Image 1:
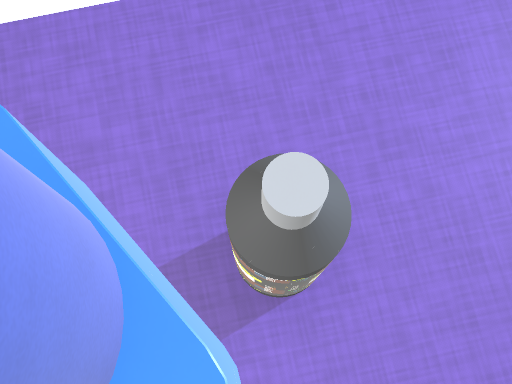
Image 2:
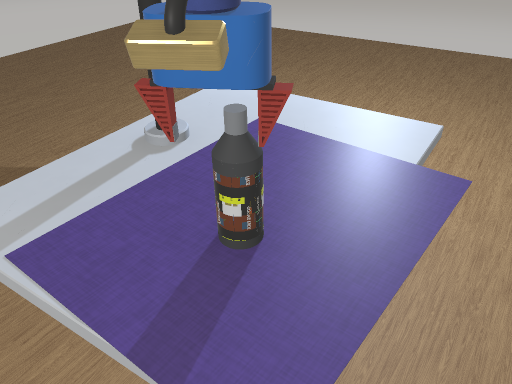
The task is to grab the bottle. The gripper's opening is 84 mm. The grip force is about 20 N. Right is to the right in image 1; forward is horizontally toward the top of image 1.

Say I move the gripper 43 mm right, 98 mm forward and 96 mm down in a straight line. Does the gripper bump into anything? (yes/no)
yes
